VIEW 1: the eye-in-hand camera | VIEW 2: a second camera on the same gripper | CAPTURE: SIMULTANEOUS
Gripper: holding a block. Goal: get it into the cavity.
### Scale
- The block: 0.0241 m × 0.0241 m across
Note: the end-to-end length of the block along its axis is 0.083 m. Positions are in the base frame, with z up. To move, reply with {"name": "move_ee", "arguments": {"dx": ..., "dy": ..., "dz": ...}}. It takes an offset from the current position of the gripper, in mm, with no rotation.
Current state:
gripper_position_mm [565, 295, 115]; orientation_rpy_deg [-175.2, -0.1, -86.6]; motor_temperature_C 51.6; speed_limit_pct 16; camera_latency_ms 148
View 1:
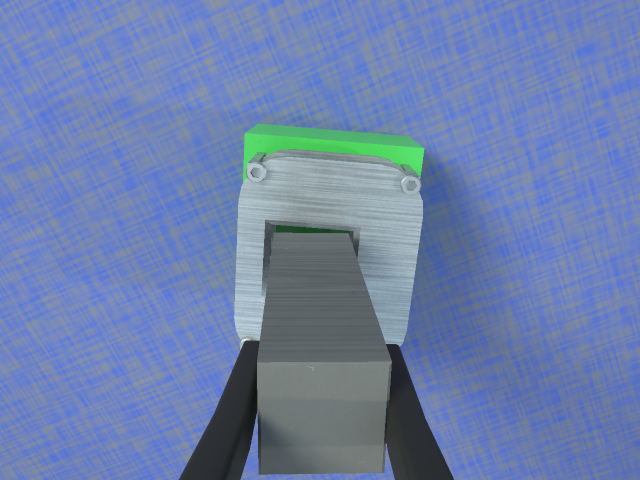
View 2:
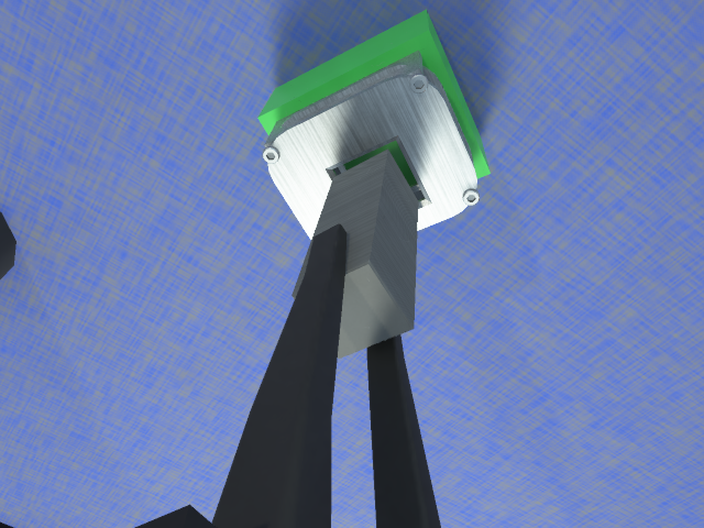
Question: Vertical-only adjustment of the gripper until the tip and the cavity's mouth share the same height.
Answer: {"name": "move_ee", "arguments": {"dx": 0, "dy": 0, "dz": -2}}
